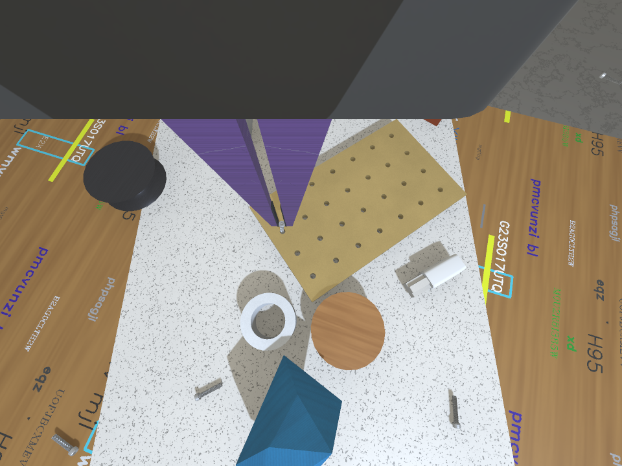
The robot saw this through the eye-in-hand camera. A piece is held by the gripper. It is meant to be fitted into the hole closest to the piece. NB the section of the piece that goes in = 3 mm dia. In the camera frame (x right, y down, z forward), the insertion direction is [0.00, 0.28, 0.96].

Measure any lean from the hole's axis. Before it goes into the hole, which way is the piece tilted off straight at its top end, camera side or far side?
Camera side
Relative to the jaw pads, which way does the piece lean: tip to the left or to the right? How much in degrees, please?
Left, 6°
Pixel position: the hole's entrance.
[282, 231]
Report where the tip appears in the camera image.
[281, 230]
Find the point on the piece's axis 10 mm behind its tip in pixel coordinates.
[281, 227]
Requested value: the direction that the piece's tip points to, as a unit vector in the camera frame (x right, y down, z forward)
[-0.11, 0.23, 0.97]
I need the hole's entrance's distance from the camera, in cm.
19.9 cm
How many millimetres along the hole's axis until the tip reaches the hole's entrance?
3.7 mm
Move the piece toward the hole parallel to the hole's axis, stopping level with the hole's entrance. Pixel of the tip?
[282, 232]
